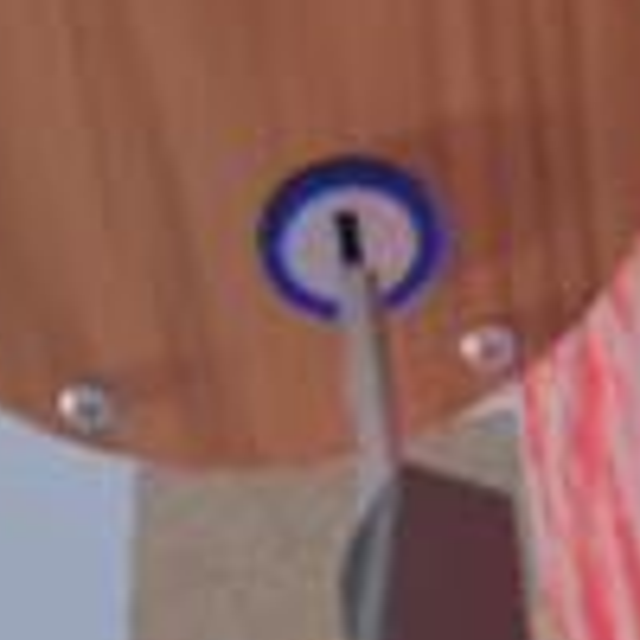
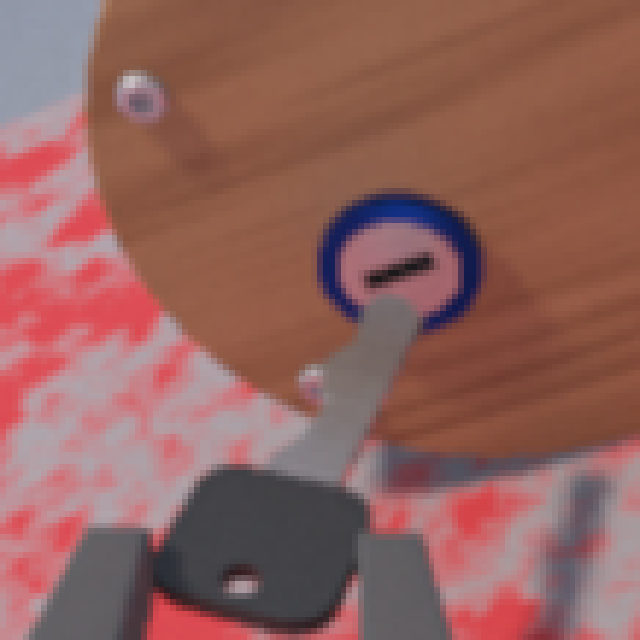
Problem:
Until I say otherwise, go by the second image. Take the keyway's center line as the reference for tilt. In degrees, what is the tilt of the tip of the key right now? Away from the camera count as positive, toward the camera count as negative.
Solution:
-4°
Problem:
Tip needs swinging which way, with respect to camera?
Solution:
Away from the camera.
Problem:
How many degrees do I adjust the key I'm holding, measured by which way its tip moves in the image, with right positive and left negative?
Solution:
-12°
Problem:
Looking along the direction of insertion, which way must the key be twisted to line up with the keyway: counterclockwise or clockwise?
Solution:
counterclockwise
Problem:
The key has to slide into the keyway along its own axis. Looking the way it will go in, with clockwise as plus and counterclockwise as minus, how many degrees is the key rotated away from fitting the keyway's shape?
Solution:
+26°
